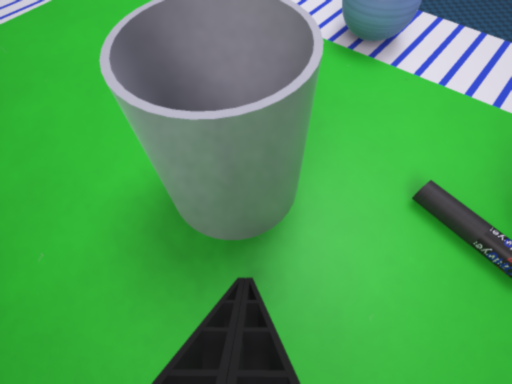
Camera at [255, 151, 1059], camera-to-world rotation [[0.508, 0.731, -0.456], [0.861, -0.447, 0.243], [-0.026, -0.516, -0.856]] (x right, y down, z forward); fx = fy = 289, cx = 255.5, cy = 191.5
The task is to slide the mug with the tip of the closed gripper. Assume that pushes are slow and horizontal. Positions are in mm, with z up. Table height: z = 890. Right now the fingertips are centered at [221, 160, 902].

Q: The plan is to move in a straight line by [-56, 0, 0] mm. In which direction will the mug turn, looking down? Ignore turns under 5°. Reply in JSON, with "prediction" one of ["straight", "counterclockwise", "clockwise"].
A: {"prediction": "clockwise"}

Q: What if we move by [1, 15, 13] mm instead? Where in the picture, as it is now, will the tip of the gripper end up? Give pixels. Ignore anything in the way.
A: [269, 270]
